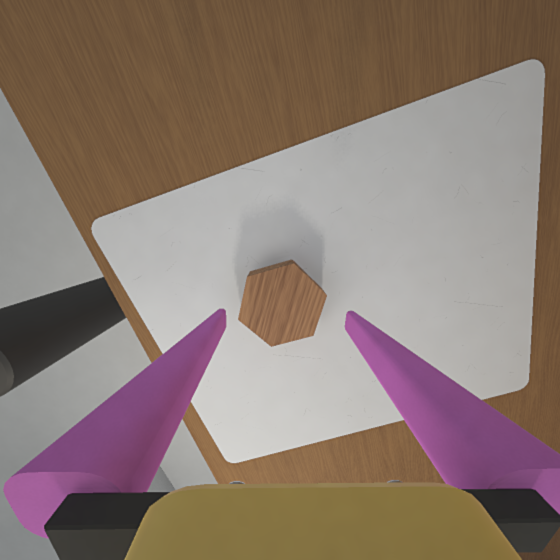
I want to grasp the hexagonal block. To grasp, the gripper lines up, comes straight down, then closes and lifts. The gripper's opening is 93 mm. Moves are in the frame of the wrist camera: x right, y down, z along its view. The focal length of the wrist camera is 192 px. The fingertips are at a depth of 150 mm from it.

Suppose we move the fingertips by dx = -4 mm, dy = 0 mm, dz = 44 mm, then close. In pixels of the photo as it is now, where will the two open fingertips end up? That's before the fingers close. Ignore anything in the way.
[234, 308] and [327, 310]

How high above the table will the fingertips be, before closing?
13 mm

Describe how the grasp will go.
It's held firmly, and lifts cleanly.
